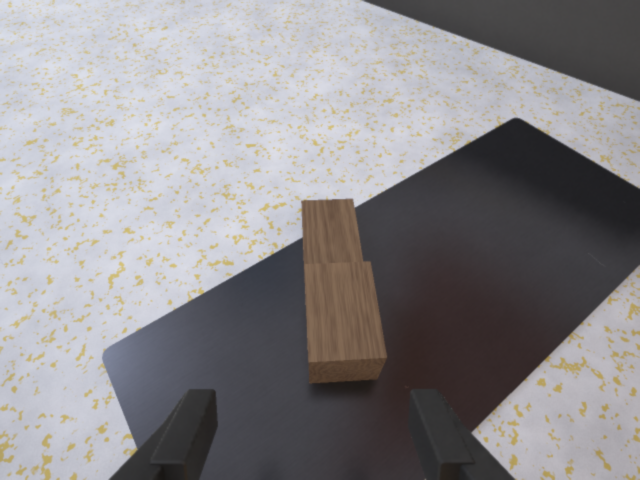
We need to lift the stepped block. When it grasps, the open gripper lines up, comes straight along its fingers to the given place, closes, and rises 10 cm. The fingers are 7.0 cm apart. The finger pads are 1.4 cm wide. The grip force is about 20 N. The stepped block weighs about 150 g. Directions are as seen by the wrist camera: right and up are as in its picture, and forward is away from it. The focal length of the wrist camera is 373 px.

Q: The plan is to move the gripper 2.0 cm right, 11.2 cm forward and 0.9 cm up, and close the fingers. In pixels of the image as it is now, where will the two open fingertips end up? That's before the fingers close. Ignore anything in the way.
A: (293, 319) and (398, 319)

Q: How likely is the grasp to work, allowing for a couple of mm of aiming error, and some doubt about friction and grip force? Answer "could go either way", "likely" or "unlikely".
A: likely

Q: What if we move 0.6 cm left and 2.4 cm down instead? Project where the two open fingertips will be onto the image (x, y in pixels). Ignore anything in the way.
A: (201, 475) and (393, 475)

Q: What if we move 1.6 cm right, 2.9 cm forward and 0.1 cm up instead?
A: (271, 376) and (429, 376)

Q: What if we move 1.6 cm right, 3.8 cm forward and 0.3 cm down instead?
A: (274, 377) and (423, 377)

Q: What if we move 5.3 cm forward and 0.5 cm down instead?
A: (246, 371) and (383, 371)
